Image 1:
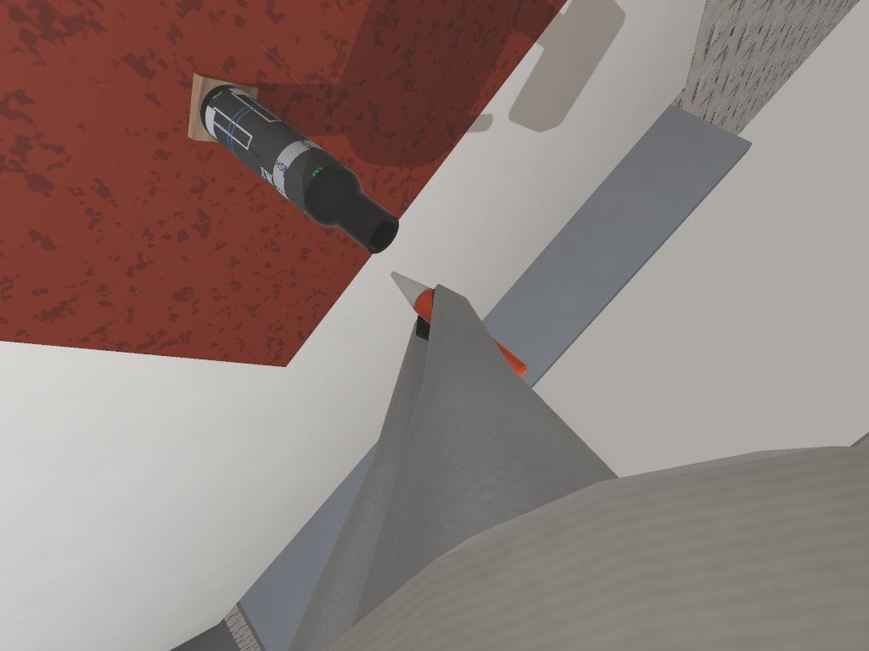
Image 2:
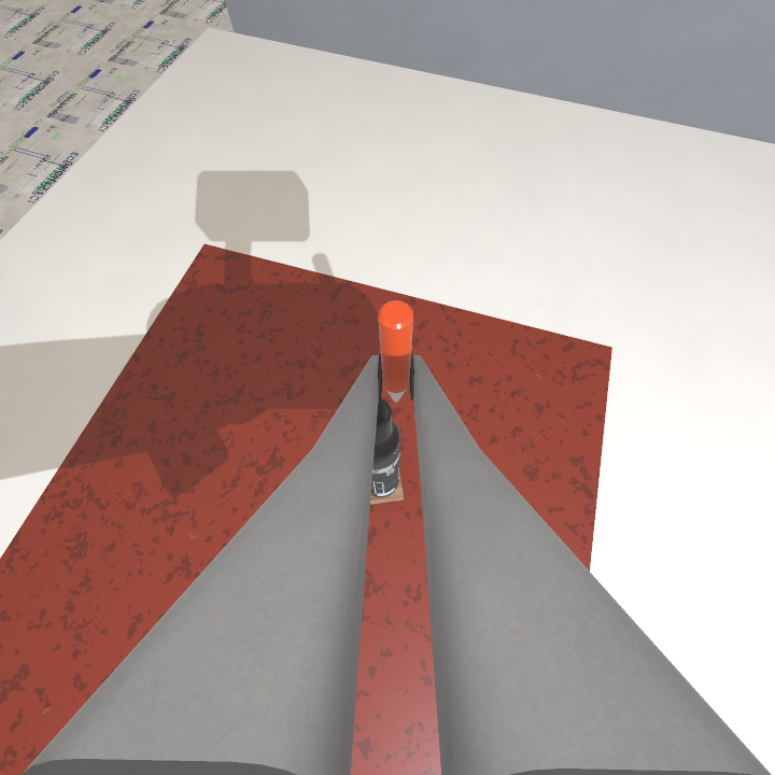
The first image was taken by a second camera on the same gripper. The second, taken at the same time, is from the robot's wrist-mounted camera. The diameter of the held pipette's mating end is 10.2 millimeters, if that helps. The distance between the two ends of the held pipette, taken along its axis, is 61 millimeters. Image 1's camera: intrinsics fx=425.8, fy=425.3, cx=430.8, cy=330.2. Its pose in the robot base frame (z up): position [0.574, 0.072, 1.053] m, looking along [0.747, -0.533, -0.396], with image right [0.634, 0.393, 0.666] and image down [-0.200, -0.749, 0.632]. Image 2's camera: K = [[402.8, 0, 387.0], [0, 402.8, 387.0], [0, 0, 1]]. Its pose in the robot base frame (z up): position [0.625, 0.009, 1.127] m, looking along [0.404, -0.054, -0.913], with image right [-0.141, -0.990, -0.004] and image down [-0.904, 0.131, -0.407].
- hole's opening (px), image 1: [383, 235]
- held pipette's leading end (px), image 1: [392, 273]
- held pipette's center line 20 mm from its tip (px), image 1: [429, 304]
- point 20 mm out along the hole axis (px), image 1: [421, 265]
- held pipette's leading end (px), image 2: [396, 400]
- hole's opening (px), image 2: [373, 412]
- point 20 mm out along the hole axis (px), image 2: [371, 391]
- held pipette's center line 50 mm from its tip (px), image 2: [395, 334]
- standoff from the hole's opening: 10.4 mm
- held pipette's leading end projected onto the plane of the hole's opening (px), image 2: [396, 410]
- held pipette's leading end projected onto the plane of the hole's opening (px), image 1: [373, 258]
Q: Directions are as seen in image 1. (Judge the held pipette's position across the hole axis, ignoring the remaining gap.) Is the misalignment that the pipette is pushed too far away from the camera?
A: Yes
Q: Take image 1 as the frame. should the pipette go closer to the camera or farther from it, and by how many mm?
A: closer to the camera, 4.6 mm
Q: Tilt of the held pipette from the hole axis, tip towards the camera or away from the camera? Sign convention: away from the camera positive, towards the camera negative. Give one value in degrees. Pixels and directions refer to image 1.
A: 2.5
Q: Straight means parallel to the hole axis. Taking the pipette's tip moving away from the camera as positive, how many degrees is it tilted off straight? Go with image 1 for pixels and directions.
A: 2.5°
